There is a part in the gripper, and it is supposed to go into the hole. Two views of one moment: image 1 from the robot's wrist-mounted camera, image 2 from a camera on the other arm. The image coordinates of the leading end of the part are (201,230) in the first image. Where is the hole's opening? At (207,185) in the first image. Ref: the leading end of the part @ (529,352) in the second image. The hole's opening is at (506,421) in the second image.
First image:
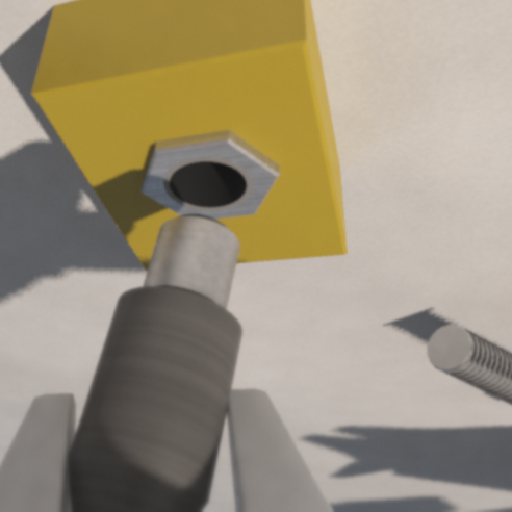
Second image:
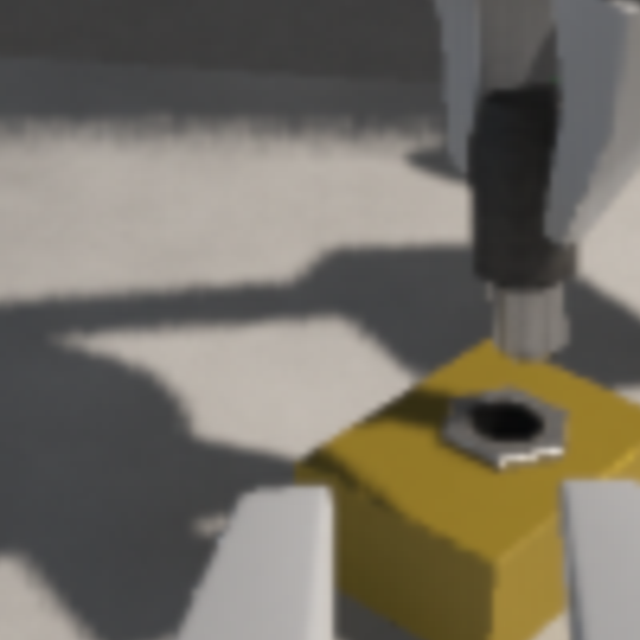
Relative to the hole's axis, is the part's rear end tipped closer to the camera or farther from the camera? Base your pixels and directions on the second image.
Farther
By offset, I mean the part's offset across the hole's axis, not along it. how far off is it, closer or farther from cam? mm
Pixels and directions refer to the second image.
farther, 3.1 mm
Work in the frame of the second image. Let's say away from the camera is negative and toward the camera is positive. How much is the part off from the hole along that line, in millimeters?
-3.1 mm
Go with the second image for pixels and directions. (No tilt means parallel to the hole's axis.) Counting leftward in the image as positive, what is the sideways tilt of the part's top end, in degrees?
6.3°
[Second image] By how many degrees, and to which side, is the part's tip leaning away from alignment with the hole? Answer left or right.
6.3 degrees, right
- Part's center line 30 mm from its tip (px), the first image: (147,441)
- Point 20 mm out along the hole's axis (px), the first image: (201,301)
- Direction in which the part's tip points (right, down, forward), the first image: [0.28, -0.80, 0.52]
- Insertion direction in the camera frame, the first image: [0.12, -0.82, 0.56]
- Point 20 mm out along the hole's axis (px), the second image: (514,310)
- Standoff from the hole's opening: 11.1 mm
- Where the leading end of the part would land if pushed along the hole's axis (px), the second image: (525,412)
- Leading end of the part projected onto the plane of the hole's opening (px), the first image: (205,168)
